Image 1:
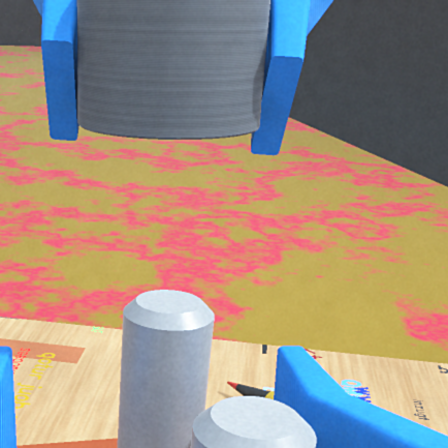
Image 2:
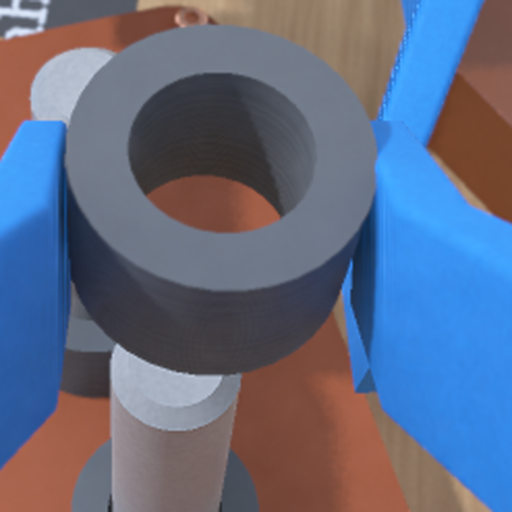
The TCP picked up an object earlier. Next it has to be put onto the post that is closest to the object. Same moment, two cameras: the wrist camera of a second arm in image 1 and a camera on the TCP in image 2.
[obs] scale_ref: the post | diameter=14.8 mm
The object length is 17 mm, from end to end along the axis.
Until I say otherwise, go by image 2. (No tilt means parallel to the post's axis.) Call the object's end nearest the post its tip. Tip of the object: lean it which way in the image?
Right
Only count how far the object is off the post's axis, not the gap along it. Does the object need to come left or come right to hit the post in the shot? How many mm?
Left, 2 mm
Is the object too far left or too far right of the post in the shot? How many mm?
Right, 2 mm
